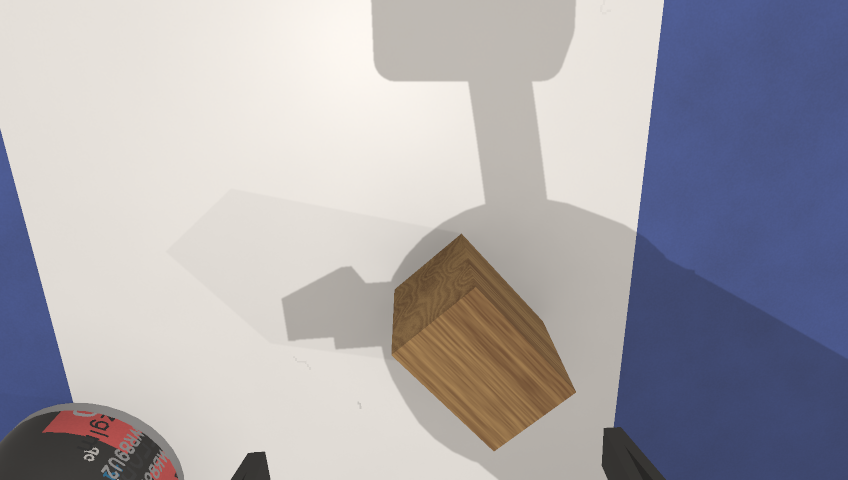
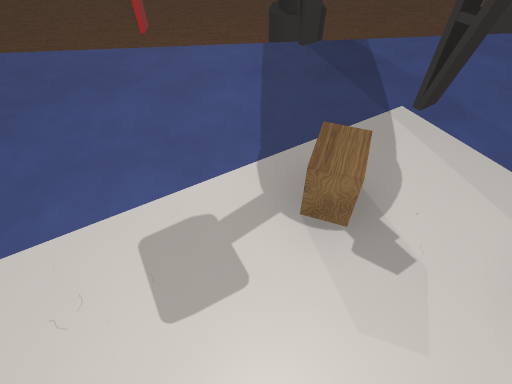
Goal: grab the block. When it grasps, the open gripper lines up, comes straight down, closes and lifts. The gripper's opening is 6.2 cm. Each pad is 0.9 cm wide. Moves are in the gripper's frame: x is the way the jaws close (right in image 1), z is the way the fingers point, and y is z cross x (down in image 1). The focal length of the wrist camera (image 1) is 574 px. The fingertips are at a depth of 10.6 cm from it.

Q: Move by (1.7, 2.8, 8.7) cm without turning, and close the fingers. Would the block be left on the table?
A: No.

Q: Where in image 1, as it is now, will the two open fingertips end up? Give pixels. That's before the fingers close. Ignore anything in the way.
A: (386, 348) and (565, 336)

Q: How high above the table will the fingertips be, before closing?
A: 2.2 cm
